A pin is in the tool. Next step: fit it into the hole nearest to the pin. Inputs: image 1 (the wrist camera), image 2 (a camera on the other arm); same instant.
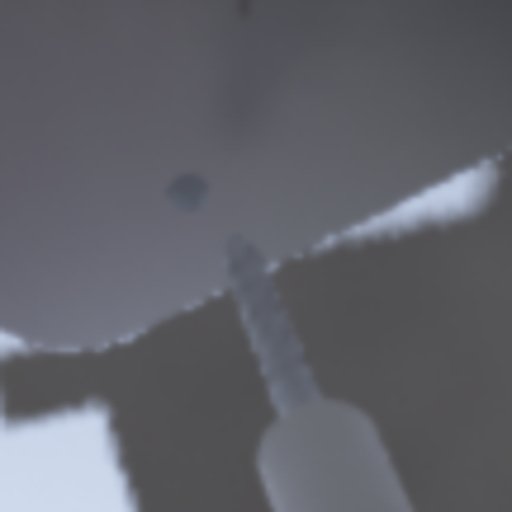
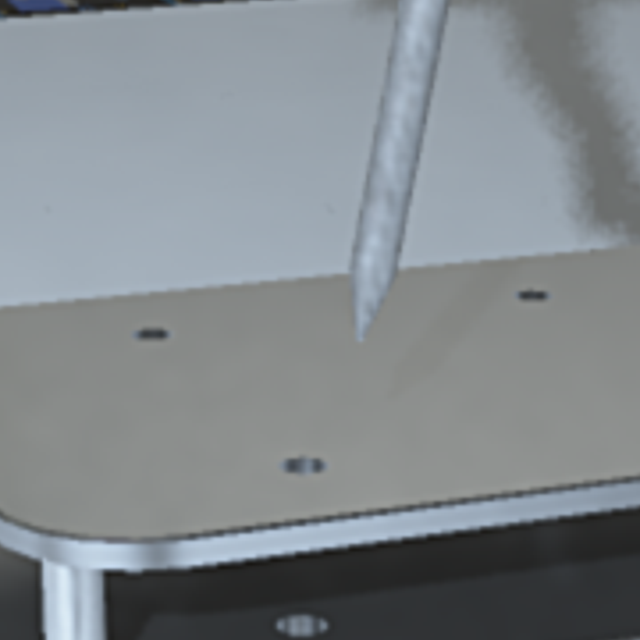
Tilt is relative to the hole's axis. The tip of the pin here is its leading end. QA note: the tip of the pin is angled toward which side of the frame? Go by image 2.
Left
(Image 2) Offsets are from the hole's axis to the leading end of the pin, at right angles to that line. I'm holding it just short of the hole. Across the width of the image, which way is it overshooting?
To the right.
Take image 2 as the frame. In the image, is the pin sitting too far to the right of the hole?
Yes
